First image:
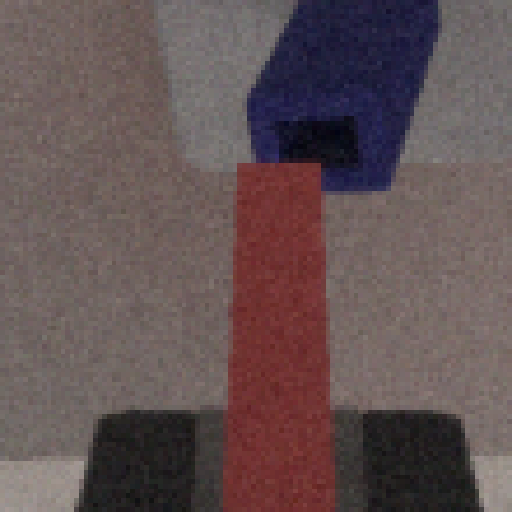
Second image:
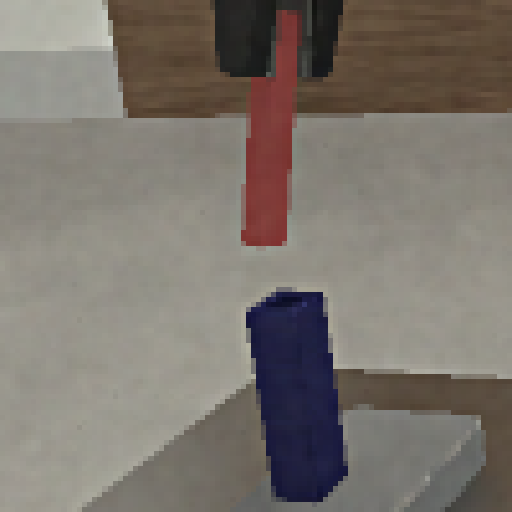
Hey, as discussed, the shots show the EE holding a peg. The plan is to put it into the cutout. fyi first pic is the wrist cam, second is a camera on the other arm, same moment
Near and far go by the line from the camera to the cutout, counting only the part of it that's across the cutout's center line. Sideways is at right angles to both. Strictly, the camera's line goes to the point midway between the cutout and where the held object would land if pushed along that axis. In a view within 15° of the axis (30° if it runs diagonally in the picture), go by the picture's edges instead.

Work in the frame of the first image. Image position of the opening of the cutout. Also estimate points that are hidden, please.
(316, 145)
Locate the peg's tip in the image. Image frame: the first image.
(279, 184)
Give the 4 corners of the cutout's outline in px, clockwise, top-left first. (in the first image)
(272, 122), (353, 118), (361, 169), (280, 172)
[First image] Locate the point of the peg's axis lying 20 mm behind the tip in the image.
(279, 339)
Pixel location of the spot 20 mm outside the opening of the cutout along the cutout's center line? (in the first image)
(268, 260)
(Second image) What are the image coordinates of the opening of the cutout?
(284, 301)
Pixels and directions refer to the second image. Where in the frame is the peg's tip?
(263, 243)
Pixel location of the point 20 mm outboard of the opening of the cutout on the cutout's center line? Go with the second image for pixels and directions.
(268, 195)
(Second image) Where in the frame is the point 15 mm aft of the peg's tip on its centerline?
(268, 160)
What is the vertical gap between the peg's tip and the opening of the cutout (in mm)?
11.1
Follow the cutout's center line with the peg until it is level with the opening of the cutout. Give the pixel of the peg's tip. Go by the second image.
(272, 302)
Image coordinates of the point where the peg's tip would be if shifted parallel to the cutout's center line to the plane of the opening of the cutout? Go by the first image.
(305, 125)
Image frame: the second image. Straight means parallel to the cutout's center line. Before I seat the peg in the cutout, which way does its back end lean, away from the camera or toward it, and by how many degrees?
Away from the camera, by 6 degrees.
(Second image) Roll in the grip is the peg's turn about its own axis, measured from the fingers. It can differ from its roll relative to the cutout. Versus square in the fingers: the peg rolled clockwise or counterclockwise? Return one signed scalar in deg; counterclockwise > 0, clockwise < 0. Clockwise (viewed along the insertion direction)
0
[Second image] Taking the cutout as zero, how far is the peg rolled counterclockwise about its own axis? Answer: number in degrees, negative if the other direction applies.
-10
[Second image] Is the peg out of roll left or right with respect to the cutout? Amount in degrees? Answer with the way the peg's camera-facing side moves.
10° left
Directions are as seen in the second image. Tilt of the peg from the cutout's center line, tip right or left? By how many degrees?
11° left
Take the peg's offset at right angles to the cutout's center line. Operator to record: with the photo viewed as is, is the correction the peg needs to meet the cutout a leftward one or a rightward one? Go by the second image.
Rightward
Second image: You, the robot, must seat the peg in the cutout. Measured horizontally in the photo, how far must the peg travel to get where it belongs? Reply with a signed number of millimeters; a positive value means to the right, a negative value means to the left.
+2.1 mm
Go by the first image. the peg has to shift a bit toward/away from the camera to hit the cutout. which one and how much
away, 1.3 mm
